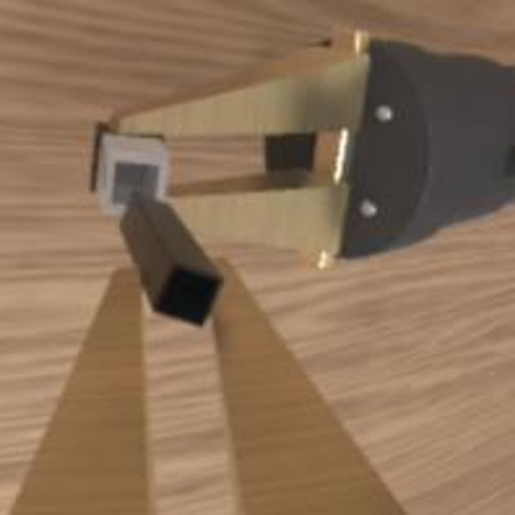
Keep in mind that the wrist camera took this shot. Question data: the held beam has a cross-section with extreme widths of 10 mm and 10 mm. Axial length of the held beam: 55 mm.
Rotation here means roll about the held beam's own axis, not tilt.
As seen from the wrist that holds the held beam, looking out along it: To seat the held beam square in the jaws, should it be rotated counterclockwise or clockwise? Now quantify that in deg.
counterclockwise, 28.2°
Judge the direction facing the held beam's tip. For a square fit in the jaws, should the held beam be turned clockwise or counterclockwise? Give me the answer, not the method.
clockwise
